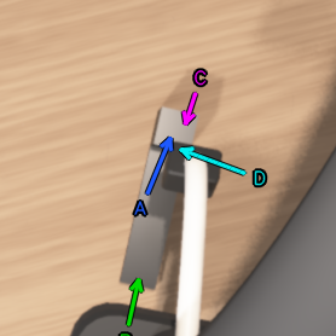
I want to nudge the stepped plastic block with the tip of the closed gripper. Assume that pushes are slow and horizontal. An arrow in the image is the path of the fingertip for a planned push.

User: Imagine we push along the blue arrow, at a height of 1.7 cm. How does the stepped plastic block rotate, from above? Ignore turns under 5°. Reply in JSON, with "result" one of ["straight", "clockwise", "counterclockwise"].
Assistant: {"result": "straight"}
